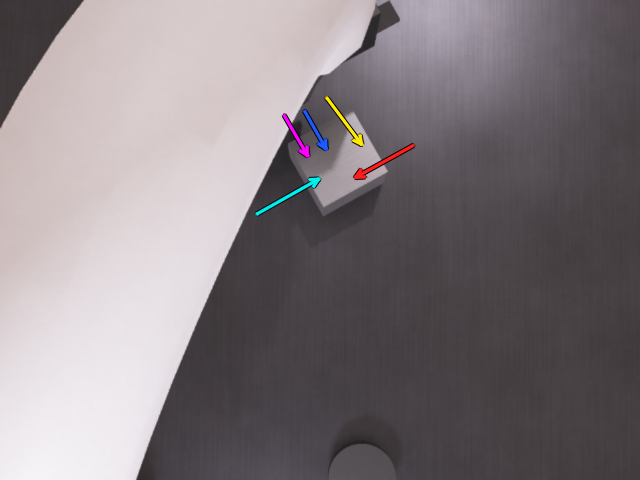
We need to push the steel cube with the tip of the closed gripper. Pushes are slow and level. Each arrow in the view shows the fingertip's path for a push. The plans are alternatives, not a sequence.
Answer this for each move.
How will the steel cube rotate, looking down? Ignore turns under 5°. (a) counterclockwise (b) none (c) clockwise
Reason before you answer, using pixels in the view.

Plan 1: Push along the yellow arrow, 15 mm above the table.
Center of mass: [337, 164]
Path: [326, 97] to [361, 144]
Looking along the push, its line passes 24 mm left of the center of mass.
Pushing on the left turns it clockwise.
Answer: c

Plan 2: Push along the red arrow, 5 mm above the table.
Center of mass: [337, 164]
Path: [413, 145] to [355, 177]
Looking along the push, its line passes 12 mm left of the center of mass.
Pushing on the left turns it clockwise.
Answer: c
